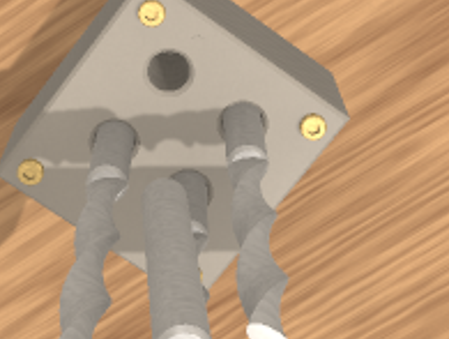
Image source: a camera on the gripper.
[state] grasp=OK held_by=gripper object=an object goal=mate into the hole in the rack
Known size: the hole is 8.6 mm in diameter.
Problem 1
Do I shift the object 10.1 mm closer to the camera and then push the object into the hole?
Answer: No. Swing the object's back end 5 deg left, pivoting on its leading end. Then make that move, and slide it straight in.

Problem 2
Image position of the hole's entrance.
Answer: (168, 72)

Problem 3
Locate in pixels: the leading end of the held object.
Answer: (163, 196)

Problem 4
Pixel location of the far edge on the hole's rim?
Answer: (167, 93)

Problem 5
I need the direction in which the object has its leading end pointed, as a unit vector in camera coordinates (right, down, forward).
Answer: [-0.11, -0.23, 0.97]

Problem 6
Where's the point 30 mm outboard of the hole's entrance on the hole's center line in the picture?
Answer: (164, 133)

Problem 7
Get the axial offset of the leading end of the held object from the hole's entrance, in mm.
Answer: 33.1

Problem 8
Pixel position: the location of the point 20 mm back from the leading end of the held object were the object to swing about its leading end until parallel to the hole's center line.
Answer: (160, 259)

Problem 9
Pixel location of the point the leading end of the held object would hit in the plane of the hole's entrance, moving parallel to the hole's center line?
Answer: (168, 120)

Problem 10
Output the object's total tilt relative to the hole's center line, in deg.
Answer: 5
